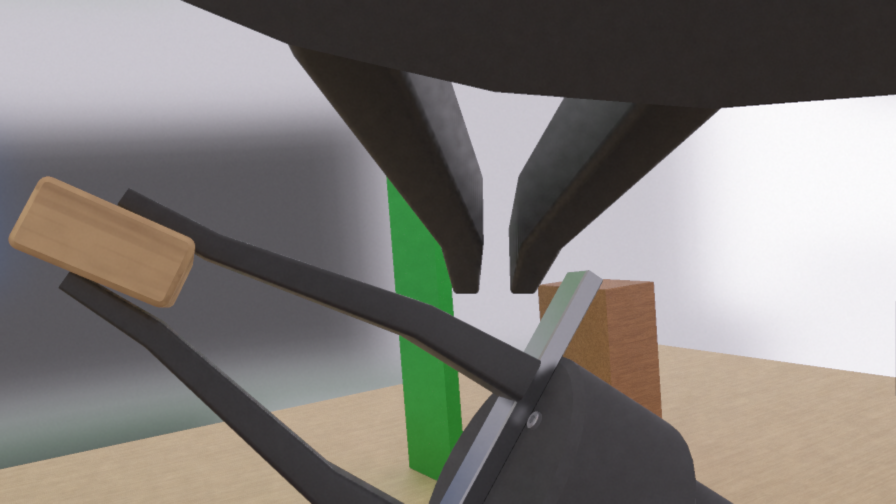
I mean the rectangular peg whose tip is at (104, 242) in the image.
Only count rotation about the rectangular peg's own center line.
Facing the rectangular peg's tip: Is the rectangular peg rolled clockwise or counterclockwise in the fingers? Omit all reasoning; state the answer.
Counterclockwise
